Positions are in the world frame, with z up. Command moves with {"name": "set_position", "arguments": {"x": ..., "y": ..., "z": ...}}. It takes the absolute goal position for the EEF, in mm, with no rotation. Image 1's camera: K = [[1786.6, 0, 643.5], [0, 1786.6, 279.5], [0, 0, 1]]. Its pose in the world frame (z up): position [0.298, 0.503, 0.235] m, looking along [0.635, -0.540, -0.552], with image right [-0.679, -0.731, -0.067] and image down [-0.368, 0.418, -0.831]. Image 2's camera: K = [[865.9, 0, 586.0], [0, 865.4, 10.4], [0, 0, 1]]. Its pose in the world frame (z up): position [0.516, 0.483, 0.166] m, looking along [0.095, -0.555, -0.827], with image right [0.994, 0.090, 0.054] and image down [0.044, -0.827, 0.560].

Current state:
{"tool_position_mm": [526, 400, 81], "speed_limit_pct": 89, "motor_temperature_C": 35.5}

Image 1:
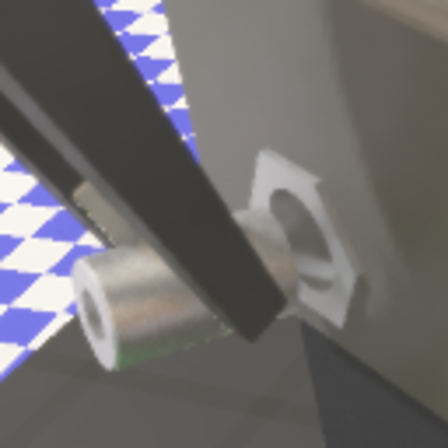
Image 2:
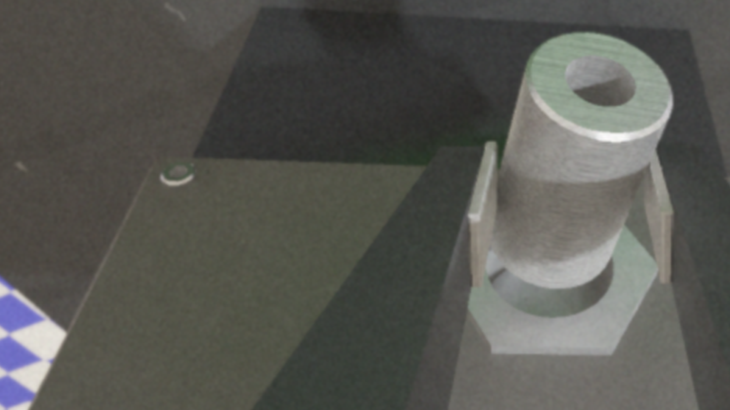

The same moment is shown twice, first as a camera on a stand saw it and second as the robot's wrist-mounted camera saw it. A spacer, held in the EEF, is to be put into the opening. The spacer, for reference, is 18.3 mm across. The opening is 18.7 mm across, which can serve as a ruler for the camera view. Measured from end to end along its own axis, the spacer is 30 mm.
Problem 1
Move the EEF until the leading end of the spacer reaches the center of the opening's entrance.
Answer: {"name": "set_position", "arguments": {"x": 526, "y": 394, "z": 82}}
